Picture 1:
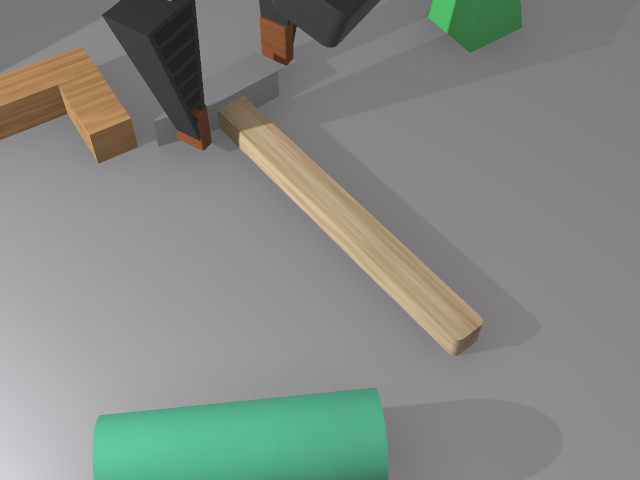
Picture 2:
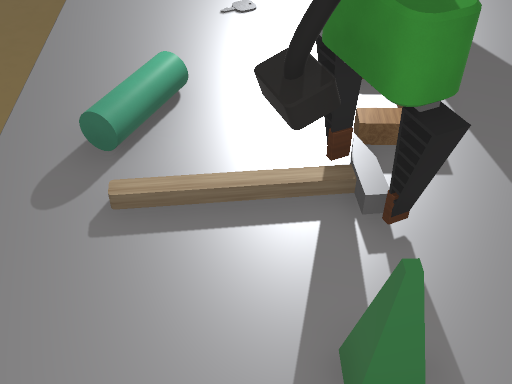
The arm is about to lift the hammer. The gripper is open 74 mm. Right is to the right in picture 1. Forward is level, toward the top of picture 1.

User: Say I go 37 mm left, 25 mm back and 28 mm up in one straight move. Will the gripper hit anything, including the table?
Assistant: Yes.
